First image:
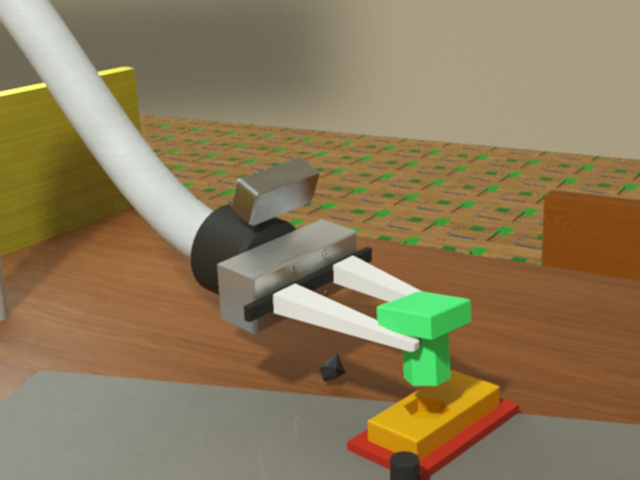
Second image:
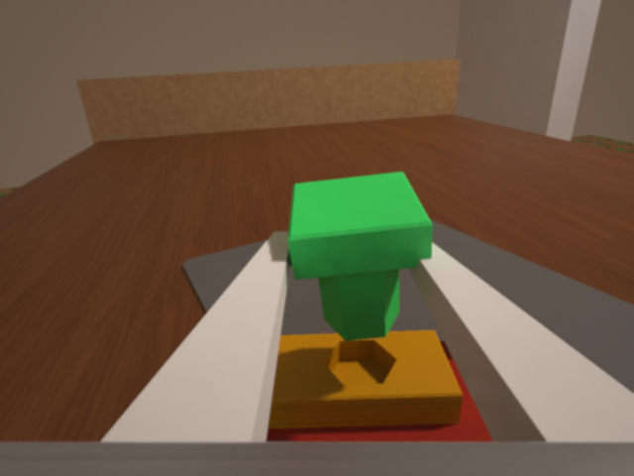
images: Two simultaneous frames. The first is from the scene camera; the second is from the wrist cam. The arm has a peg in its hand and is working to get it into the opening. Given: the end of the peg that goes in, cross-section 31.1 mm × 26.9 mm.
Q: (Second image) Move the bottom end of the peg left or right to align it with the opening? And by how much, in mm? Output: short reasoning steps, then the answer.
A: Leading end at (361, 315), opening at (359, 360)
Gap along the axis ≈ 22.9 mm
Pushed straight in, it lands at (361, 359)
Its miss has a component of 1.5 px right
Scale that way ≈ 2.31 px/mm
Offset = 1.5 / 2.31 = 0.6 mm
Answer: 0.6 mm left
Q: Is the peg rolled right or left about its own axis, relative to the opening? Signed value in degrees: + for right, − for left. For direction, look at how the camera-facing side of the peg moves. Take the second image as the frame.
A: 0
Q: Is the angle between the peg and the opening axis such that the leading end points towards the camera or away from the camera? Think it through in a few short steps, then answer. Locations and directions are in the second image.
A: Leading end at (361, 315)
50 mm back along its center line: (353, 205)
If it were straight, that would be at (361, 199)
The difference has a component of 5.1 px towards the camera
At about 0.92 px/mm, that's 5.1 / 0.92 = 5.5 mm
Its rear end leans asin(5.5 / 50) = 6° that way, so its leading end points away from the camera
Answer: Away
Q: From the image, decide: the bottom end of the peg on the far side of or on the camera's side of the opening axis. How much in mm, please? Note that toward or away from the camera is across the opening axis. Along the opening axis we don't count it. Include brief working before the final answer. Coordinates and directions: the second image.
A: The second image: leading end at (361, 315), opening at (359, 360)
The first image: leading end at (427, 378), opening at (427, 407)
Let g be the gap along the axis, d the offset away from the second image's camera, and s the offset to the right in the second image
s ≈ 0.6 mm
In the second image it looks 17.8 mm out along the axis: 0.76 g + 0.66 d = 17.8
In the first image it looks 19.5 mm out along the axis: 0.87 g - 0.33 d - 0.36 s = 19.5
Solving: g = 22.9 mm, d = 0.6 mm
Answer: 0.6 mm to the far side
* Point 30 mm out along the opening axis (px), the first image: (427, 367)
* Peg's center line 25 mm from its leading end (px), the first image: (425, 342)
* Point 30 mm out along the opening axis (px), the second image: (359, 302)
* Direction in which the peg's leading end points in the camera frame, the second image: [0.12, 0.85, 0.51]
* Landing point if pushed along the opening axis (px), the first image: (427, 408)
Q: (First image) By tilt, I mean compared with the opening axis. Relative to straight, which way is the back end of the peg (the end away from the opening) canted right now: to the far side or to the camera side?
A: Far side
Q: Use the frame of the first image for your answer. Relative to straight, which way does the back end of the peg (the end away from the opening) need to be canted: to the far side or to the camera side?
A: Camera side
